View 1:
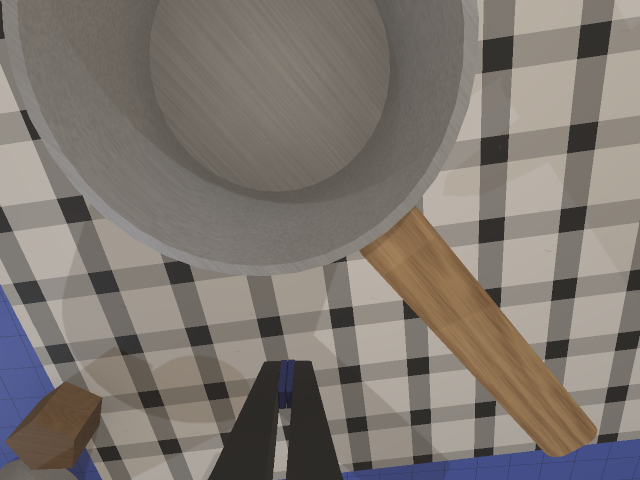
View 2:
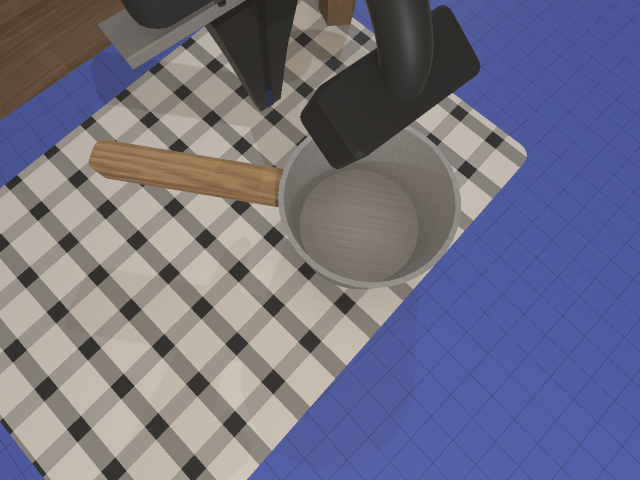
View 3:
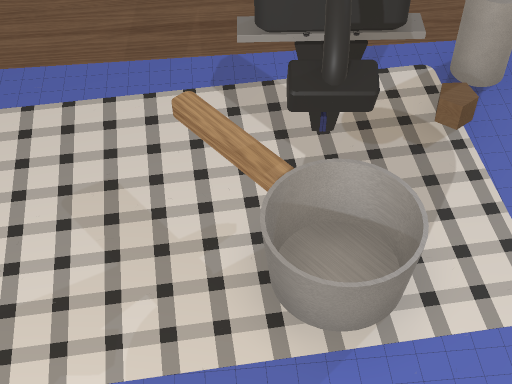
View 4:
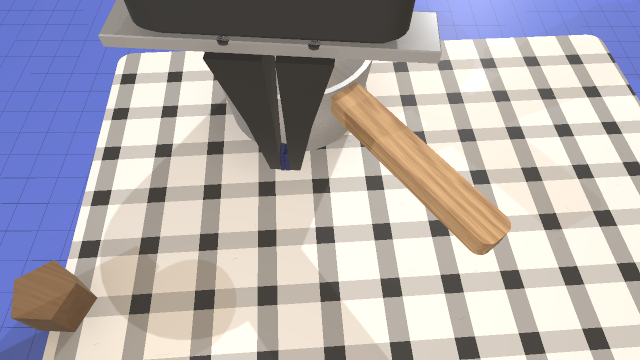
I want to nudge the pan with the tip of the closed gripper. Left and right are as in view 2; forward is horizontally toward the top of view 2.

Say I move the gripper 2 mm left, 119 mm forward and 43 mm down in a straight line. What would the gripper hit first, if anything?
Nothing
